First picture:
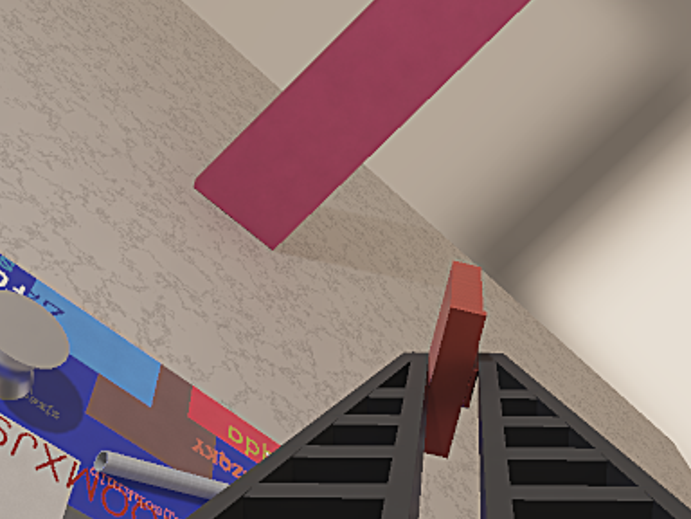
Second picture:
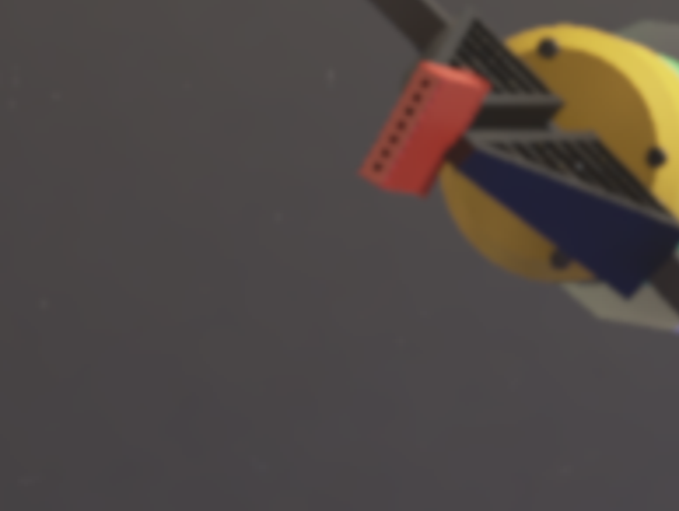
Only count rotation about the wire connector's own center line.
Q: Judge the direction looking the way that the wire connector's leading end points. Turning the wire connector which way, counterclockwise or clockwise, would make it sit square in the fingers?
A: Counterclockwise
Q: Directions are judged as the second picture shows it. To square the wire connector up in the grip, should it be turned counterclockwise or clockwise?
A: Clockwise
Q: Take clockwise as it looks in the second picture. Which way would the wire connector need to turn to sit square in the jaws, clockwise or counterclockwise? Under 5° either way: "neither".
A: Clockwise
